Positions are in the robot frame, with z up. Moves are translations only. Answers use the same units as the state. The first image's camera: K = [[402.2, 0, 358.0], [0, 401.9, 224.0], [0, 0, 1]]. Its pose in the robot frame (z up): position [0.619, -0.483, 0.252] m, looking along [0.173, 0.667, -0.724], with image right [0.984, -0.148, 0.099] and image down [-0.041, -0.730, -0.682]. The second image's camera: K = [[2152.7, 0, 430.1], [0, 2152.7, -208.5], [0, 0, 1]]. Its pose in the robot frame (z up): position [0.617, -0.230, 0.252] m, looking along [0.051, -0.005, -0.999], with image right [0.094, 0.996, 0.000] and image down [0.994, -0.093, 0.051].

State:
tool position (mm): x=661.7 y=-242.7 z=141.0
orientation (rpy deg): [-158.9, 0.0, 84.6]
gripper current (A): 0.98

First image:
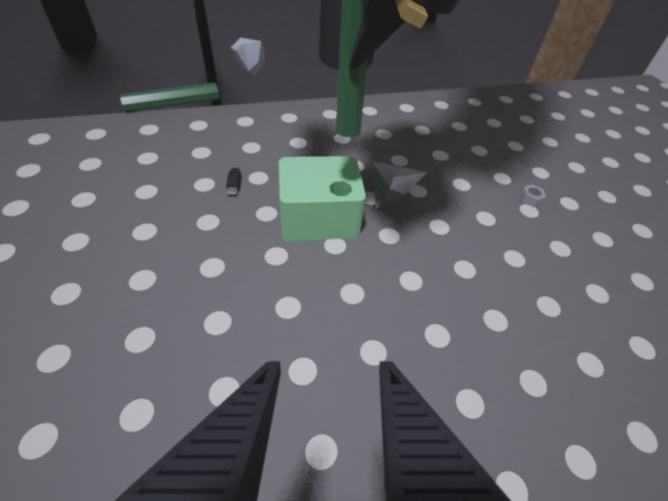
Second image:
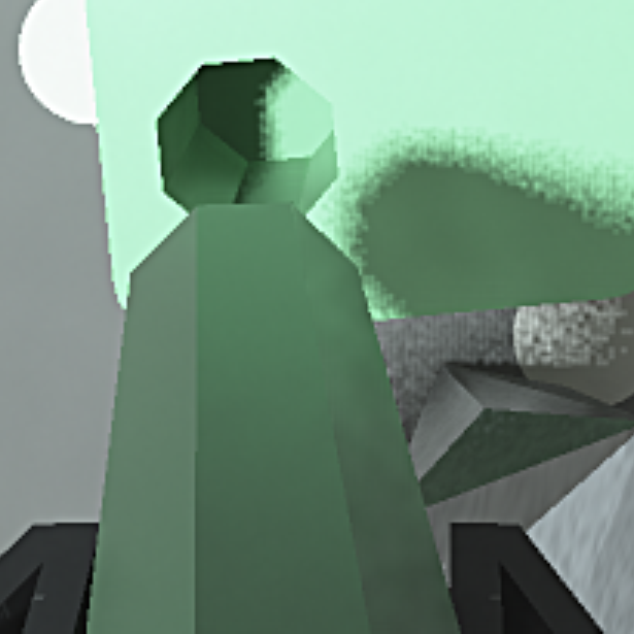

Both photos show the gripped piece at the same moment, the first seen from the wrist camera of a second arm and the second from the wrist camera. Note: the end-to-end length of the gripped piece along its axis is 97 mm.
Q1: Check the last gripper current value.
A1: 0.98 A

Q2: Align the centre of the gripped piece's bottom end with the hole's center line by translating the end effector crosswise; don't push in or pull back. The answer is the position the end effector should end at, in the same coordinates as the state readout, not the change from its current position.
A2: x=659.5 y=-246.5 z=141.0
